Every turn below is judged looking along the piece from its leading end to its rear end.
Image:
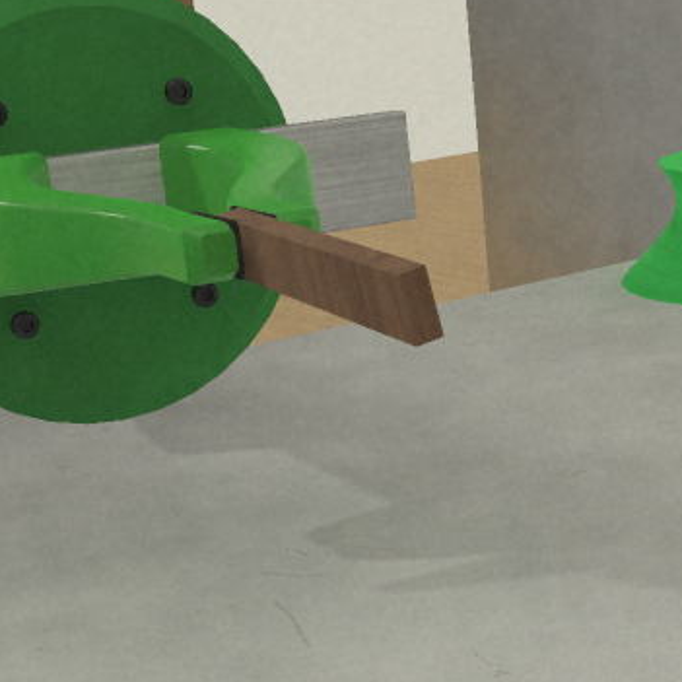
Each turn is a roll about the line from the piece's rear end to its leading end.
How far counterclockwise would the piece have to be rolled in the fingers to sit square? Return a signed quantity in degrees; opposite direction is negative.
-10
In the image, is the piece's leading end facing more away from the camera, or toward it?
toward
